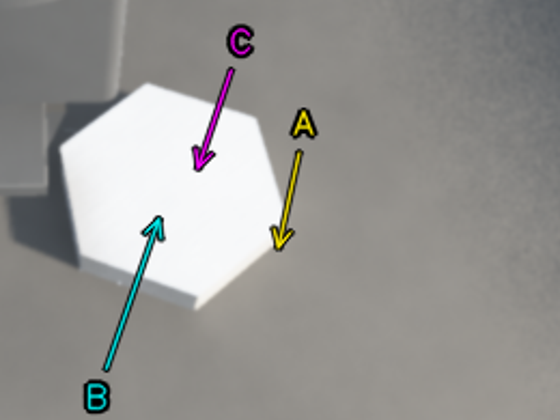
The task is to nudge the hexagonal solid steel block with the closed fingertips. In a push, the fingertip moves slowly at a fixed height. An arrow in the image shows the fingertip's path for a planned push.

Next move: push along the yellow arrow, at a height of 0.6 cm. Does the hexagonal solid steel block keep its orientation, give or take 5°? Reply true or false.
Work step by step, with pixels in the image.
The push goes from [299, 152] to [278, 247].
In the image, it goes mostly down.
The center of mass is at [169, 192].
The push's line passes right of the center of mass.
Pushing down, right of the center of mass, turns it clockwise.
Answer: false
